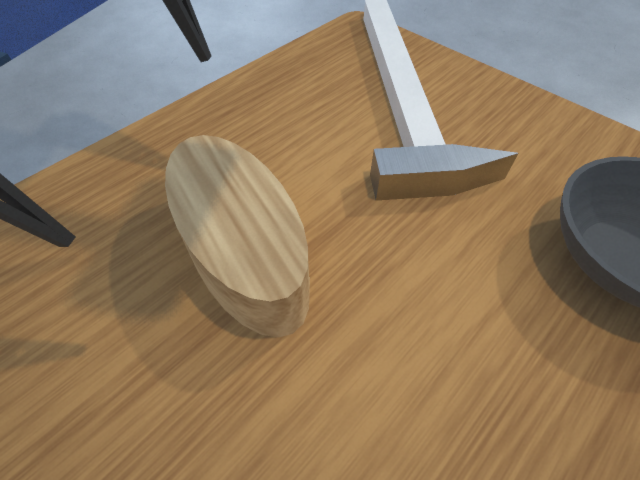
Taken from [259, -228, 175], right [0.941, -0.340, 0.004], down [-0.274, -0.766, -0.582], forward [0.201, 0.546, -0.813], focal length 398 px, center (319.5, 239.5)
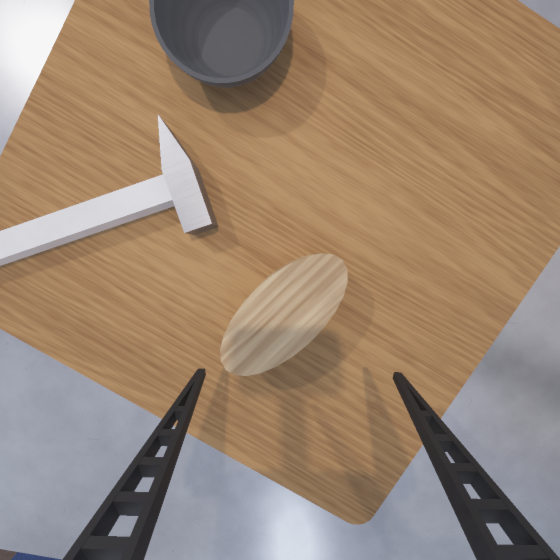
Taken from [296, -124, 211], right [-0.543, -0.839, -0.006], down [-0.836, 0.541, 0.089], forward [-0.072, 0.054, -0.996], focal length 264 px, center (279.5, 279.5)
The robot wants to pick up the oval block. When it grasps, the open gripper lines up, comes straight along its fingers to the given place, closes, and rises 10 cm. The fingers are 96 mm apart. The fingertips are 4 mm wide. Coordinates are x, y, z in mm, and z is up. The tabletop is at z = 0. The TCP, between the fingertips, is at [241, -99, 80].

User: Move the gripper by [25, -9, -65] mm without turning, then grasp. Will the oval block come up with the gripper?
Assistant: Yes
